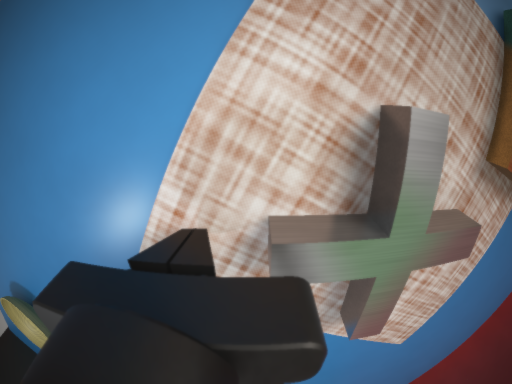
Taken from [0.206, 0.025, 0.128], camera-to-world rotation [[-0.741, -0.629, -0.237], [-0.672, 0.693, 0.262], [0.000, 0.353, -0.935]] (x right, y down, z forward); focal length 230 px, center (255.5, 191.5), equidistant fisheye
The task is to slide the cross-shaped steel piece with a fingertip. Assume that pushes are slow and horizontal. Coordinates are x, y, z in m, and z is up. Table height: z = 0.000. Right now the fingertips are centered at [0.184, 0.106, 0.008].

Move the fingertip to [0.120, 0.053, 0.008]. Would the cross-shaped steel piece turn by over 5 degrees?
No.

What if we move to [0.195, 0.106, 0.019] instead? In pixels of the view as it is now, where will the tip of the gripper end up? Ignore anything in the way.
[176, 235]
